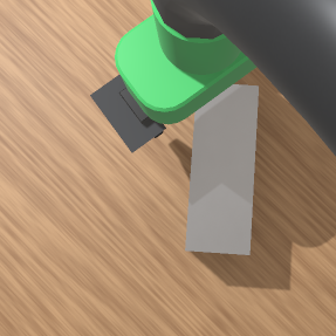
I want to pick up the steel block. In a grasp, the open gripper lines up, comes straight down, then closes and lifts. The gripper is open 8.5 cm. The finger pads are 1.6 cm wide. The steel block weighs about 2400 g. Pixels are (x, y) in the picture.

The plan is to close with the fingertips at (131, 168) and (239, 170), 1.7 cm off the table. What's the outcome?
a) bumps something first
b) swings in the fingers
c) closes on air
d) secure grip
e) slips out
a
